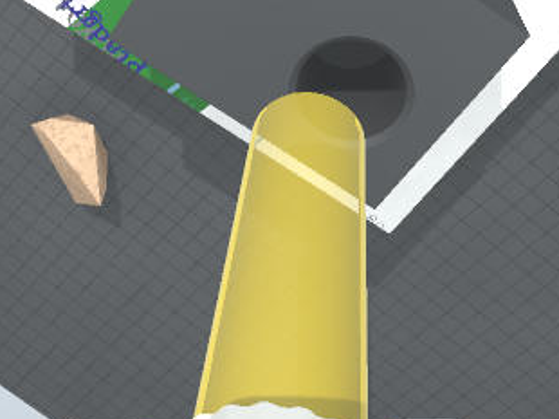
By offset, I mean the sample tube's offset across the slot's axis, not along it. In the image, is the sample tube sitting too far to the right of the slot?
No
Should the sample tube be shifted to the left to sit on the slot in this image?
No
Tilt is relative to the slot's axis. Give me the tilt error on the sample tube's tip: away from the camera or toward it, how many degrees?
Toward the camera, 3°
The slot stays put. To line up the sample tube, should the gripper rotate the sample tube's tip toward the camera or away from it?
Rotate the tip 3° away from the camera.
